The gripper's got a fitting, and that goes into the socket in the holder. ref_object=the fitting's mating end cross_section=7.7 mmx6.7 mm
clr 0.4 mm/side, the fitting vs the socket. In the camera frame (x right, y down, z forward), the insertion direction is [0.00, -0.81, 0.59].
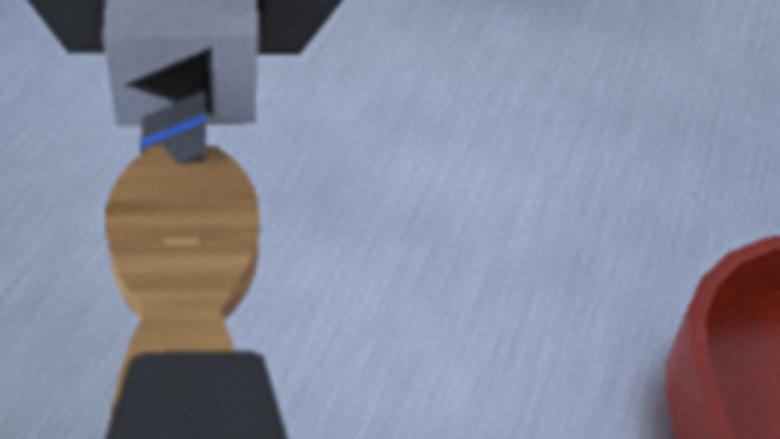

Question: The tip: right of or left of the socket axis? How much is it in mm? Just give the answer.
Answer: Right, 0.1 mm
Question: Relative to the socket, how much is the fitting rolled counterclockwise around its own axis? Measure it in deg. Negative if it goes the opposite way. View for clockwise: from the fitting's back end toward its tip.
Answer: 0.0
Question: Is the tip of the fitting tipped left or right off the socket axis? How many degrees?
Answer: Left, 0.2 degrees
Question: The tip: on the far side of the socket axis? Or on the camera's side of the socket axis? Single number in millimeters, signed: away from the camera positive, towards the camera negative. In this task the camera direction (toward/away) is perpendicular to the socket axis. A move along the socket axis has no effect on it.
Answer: 4.1
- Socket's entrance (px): (183, 83)
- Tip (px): (184, 115)
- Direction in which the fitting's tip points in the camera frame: [0.00, -0.80, 0.59]
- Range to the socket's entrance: 10.5 cm
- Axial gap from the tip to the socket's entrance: 0.8 mm
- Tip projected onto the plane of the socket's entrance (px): (184, 109)
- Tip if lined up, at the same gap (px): (183, 89)
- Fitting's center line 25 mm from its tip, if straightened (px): (182, 328)
